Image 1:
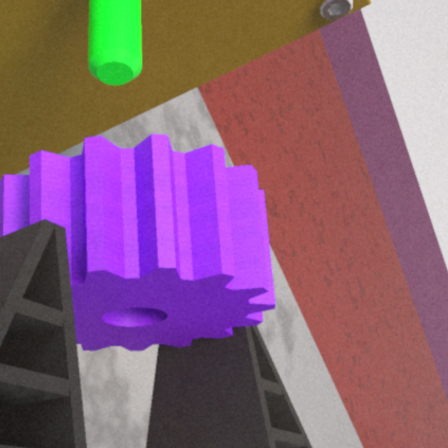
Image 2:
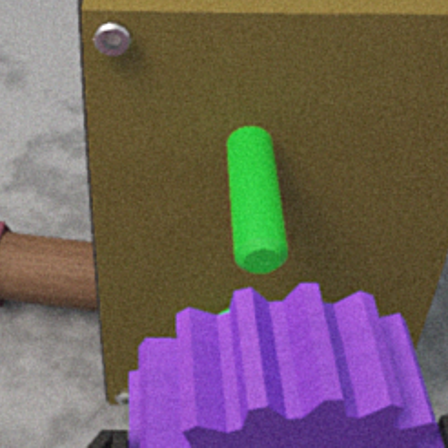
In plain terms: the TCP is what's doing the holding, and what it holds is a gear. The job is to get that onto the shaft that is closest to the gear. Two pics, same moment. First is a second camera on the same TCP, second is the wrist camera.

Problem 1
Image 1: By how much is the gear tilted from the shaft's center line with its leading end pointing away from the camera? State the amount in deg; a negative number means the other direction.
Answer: -2

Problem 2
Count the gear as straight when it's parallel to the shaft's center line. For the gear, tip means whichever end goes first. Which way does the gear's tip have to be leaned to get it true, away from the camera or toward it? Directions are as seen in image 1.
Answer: Away

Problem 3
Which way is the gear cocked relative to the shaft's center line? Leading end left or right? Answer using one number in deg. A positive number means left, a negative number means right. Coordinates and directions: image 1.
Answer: 2

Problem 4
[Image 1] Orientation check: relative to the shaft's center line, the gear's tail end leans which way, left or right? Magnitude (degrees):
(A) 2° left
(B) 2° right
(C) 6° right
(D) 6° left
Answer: B

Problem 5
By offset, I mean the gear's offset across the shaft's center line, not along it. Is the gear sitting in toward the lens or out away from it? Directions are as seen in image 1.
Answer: in

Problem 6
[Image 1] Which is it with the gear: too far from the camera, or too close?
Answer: Too close to the camera, 2.4 mm.

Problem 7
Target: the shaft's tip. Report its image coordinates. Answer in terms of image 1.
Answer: (115, 73)

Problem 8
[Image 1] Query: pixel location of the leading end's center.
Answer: (130, 205)

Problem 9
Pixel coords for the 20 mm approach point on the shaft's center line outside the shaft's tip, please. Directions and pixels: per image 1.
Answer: (115, 182)

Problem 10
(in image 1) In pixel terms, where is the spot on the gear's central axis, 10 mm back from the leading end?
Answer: (132, 268)

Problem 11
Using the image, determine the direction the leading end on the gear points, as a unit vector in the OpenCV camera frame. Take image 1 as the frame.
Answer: [-0.05, -0.95, 0.30]

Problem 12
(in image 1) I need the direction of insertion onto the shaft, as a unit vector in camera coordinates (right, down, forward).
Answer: [-0.02, -0.94, 0.33]

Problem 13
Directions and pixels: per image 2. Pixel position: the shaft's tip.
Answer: (261, 261)

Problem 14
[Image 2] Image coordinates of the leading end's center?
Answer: (273, 375)

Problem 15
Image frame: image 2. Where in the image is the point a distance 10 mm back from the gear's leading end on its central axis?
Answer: (281, 435)

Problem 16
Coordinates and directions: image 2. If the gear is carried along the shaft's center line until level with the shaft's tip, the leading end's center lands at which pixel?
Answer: (260, 248)

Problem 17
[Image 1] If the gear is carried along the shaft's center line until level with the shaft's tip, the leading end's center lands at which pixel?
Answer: (128, 64)

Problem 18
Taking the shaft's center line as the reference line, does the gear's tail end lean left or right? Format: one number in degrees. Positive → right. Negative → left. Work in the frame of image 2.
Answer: 2

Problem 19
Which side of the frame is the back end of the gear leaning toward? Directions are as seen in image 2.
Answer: Right
